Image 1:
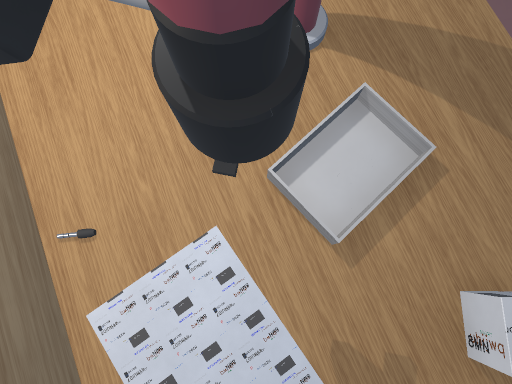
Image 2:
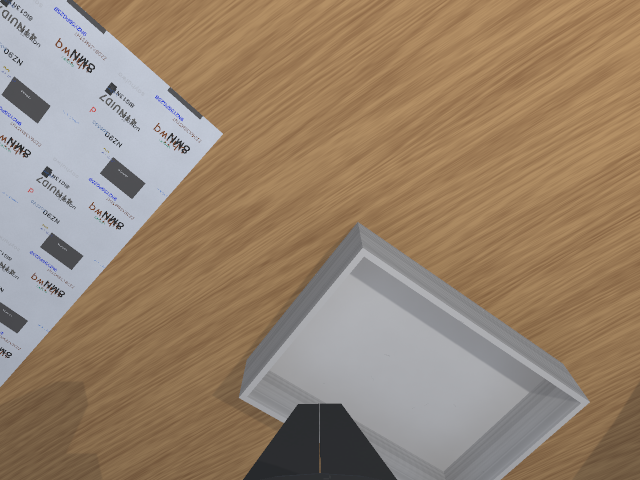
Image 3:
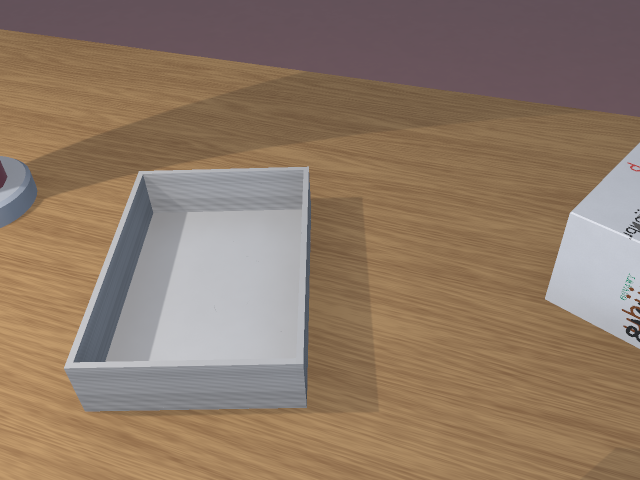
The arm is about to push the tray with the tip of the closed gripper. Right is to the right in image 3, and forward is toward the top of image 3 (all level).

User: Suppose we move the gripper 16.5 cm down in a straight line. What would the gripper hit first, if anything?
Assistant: Nothing
